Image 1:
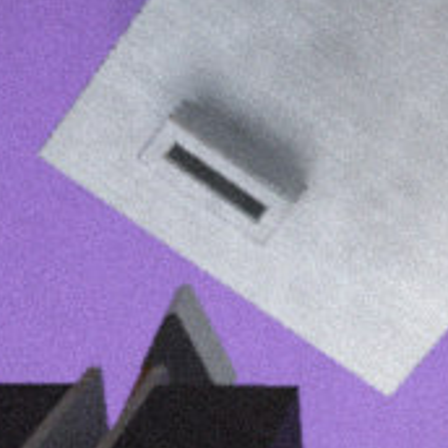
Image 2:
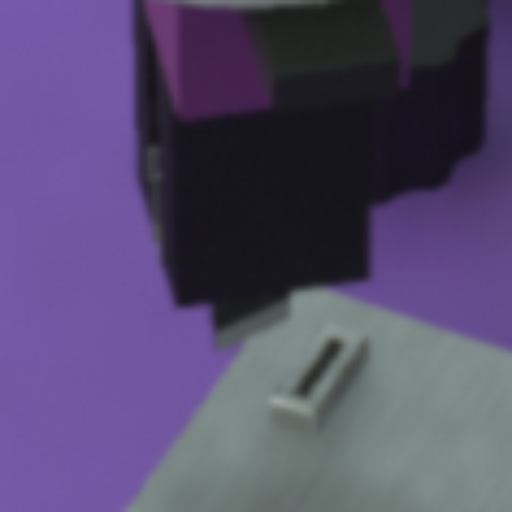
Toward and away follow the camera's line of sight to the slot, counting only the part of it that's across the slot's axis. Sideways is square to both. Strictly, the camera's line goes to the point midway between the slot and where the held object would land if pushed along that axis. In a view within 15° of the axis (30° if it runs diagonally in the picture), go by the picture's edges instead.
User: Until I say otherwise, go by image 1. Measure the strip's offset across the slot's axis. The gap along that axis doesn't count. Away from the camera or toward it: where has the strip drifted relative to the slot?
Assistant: Away from it
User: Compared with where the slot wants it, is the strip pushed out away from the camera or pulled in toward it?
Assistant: Pushed out
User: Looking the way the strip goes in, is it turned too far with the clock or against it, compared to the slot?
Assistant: With it
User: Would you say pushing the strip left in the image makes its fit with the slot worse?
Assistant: No
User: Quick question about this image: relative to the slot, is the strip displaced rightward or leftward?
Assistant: It's displaced rightward.
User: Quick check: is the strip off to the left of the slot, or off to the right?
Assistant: It's off to the right.
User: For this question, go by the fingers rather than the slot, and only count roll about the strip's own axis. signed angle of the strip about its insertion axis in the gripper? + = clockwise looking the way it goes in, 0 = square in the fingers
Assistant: -18°
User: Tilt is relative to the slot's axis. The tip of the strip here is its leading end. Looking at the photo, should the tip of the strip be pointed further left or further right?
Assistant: It should be pointed further right.
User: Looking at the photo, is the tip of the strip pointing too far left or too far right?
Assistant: It's pointing too far left.
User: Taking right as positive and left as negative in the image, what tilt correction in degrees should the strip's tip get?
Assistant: 9°
